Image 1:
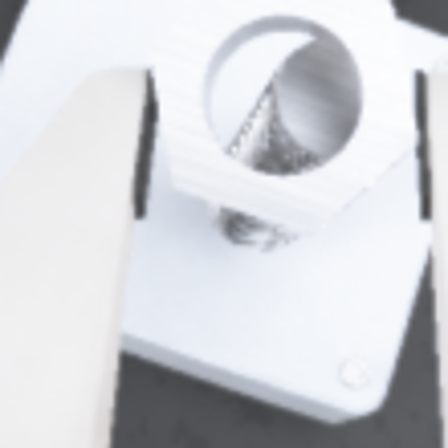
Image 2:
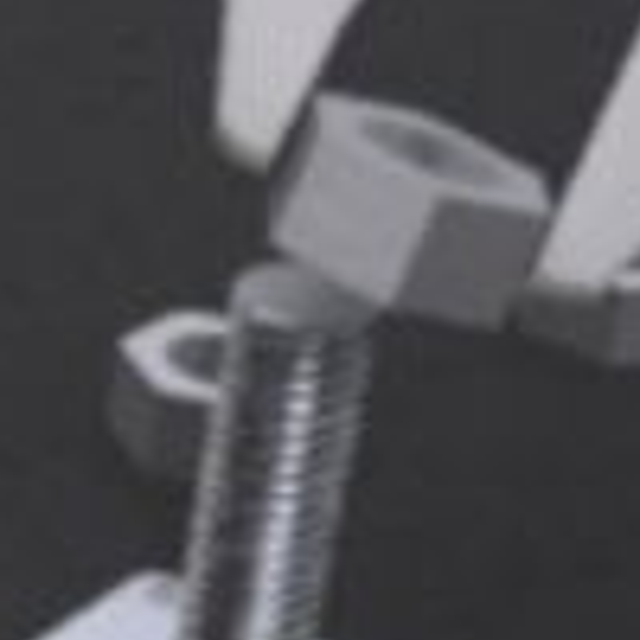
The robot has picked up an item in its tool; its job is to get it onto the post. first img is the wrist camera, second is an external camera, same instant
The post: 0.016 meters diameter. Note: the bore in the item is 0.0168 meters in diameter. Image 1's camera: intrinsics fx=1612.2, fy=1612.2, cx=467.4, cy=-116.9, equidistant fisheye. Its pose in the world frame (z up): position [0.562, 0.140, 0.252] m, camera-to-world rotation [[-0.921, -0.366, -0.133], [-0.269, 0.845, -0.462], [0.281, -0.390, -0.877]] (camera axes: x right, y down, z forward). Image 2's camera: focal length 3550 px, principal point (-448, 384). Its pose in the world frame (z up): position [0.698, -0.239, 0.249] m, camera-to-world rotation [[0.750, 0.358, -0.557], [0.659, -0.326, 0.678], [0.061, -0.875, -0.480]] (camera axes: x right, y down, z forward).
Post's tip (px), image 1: (338, 98)
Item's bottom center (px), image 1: (286, 106)
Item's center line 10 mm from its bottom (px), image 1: (283, 98)
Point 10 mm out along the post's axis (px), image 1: (357, 74)
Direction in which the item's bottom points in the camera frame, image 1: [-0.08, 0.23, 0.97]
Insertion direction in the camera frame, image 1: [-0.28, 0.39, 0.88]
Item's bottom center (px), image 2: (380, 265)
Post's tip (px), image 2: (306, 293)
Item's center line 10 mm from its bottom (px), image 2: (417, 183)
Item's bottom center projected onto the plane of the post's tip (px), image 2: (373, 299)
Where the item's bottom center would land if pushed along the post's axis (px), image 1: (280, 116)
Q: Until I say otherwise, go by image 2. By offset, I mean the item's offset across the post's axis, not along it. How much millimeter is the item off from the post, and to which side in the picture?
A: 7.1 mm to the right
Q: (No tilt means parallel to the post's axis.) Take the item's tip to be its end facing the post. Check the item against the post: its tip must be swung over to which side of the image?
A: Right
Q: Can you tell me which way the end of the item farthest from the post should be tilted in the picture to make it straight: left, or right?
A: Left
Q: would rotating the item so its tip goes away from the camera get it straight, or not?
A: yes
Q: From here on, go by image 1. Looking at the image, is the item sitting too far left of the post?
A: Yes
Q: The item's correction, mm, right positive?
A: 6.7 mm
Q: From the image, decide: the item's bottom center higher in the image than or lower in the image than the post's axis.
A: Lower
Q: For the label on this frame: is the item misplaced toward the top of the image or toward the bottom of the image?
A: Bottom
